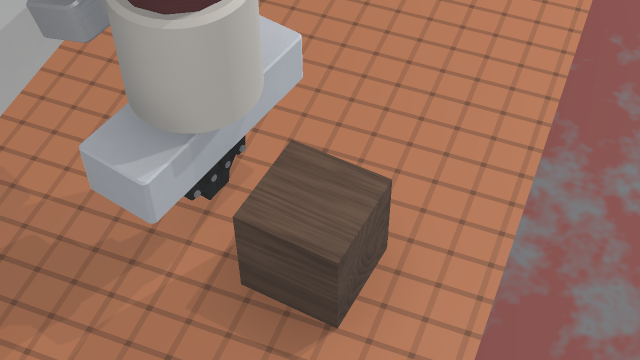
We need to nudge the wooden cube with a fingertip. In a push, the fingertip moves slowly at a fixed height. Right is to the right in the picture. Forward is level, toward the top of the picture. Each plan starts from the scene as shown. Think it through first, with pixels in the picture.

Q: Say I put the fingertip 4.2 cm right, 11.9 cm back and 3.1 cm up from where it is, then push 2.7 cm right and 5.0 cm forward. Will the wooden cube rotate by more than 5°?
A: Center of mass: (314, 233)
Path: (269, 326) to (323, 246)
Looking along the push, its line passes 1.6 cm right of the center of mass.
Pushing on the right turns it counterclockwise.
Answer: Yes

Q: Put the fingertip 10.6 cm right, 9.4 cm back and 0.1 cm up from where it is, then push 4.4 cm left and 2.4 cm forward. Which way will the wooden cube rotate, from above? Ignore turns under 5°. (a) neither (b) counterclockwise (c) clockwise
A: Center of mass: (314, 233)
Path: (391, 315) to (311, 279)
Looking along the push, its line passes 2.4 cm left of the center of mass.
Pushing on the left turns it clockwise.
Answer: c

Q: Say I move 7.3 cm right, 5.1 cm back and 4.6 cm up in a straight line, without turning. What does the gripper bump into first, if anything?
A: Path of the gripper's tip: (210, 185) to (331, 202)
Height above the table: 2.3 cm to 6.9 cm
After 3.7 cm, a finger hits the wooden cube at (288, 150).
Answer: The wooden cube

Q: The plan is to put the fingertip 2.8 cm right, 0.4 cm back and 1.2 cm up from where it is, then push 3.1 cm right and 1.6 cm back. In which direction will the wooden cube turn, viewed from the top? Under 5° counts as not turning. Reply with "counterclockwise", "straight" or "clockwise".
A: Center of mass: (314, 233)
Path: (255, 176) to (306, 197)
Looking along the push, its line passes 2.0 cm left of the center of mass.
Pushing on the left turns it clockwise.
Answer: clockwise
